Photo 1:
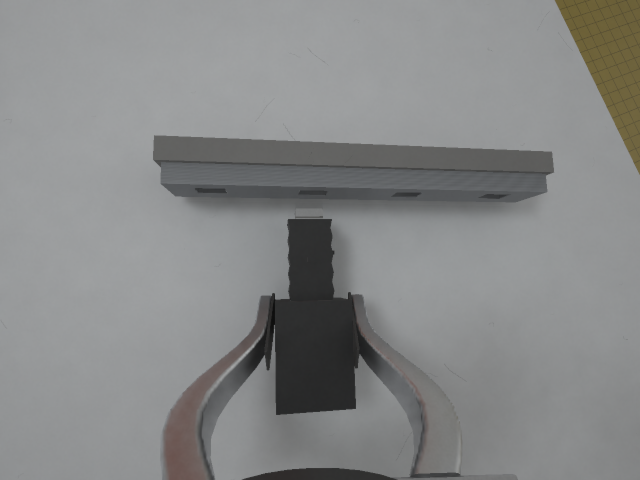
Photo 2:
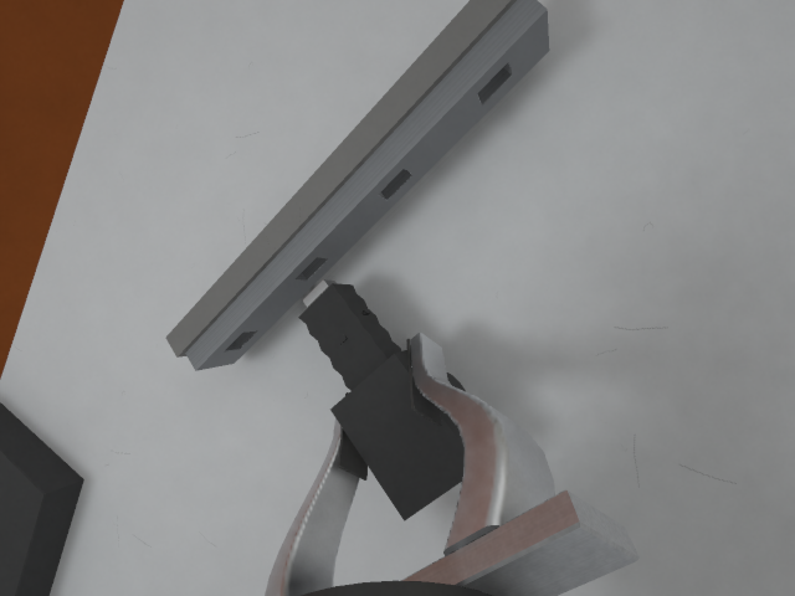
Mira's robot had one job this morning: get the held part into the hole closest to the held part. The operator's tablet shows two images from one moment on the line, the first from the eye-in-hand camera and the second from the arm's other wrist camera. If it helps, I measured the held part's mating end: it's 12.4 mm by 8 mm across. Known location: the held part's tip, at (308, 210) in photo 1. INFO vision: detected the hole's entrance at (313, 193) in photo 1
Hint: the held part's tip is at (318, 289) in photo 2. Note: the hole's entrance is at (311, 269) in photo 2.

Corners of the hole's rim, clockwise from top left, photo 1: (300, 190), (327, 190), (325, 195), (298, 195)
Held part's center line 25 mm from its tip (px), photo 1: (309, 263)
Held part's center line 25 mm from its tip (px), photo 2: (354, 340)
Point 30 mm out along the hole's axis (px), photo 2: (354, 329)
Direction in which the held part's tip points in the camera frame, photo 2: [-0.60, -0.76, 0.26]
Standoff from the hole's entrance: 8.6 mm
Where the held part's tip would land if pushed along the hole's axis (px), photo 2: (306, 273)
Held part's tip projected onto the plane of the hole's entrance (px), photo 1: (308, 192)
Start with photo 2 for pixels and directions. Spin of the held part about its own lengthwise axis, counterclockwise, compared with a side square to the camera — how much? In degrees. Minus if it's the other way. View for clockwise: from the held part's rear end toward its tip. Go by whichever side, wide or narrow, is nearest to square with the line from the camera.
26.2
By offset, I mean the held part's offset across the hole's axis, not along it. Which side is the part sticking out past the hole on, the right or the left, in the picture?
left
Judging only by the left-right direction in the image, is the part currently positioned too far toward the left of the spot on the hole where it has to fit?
Yes
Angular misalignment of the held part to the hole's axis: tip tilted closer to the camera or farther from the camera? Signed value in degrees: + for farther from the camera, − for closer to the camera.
0.8
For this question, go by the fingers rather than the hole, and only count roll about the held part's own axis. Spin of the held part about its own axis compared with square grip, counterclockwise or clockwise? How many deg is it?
5.5° clockwise
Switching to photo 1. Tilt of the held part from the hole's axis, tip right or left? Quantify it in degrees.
0.6° left
